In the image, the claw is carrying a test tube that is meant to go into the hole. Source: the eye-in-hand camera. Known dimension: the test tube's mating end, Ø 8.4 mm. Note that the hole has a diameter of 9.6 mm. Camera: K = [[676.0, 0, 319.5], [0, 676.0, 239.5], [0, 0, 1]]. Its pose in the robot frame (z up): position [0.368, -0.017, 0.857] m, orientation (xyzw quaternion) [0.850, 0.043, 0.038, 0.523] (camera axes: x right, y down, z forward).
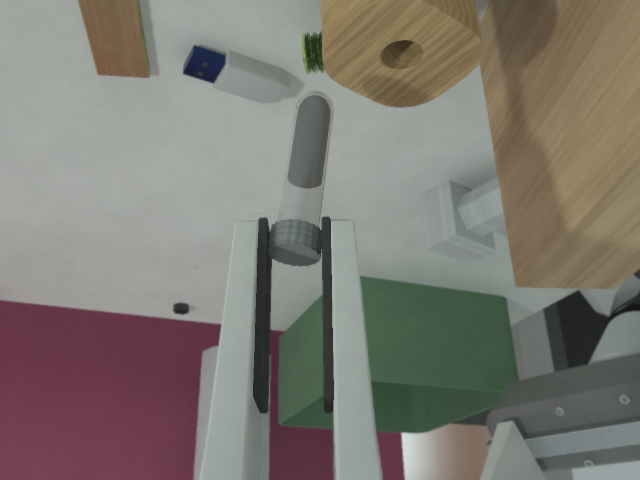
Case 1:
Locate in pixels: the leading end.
(316, 95)
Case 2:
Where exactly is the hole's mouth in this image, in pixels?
(402, 56)
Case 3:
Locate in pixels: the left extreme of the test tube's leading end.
(308, 95)
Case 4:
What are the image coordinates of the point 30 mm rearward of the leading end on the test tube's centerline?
(299, 216)
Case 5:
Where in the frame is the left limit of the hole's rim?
(381, 58)
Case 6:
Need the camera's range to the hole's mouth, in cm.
16.0 cm
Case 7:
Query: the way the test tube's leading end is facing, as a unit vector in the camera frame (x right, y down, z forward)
[0.11, -0.90, 0.43]
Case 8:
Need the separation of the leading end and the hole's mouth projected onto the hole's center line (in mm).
11.2 mm
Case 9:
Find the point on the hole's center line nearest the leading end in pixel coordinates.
(406, 95)
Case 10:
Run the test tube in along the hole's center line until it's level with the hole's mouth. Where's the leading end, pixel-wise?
(316, 56)
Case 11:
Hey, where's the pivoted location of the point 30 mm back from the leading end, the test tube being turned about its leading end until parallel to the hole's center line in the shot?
(319, 215)
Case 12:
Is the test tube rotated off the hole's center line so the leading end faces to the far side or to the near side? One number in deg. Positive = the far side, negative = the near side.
0
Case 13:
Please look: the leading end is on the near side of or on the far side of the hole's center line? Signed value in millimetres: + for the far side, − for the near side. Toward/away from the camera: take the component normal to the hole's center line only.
-2.3
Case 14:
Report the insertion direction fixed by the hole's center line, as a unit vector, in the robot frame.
[0.00, 0.00, -1.00]
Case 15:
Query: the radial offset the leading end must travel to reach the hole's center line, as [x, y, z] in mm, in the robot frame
[19.6, 1.7, 0.0]
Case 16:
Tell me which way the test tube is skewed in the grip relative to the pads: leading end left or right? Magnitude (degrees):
right, 7°
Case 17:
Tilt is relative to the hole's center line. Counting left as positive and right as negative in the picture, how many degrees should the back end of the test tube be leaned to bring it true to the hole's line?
-8°
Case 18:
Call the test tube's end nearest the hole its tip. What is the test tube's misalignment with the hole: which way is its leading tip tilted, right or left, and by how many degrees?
Right, 8 degrees
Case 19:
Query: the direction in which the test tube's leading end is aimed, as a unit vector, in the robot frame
[0.13, 0.04, -0.99]
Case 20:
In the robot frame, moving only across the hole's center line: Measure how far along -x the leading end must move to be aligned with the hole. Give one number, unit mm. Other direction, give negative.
-19.6
